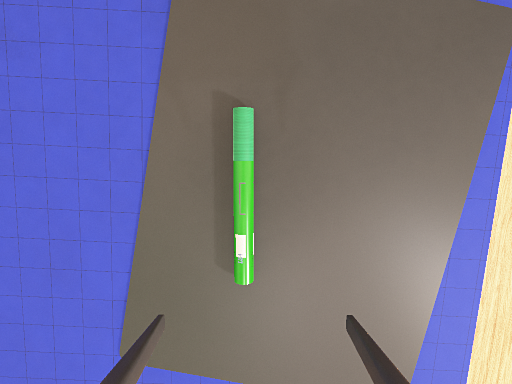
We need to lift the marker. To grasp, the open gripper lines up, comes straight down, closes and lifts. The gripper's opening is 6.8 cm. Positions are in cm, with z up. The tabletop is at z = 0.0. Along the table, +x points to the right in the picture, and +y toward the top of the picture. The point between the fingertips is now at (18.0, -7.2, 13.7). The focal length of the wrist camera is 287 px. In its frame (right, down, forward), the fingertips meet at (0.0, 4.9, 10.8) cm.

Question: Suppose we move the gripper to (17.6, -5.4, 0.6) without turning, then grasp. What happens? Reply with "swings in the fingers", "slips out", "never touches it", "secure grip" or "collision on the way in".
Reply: secure grip
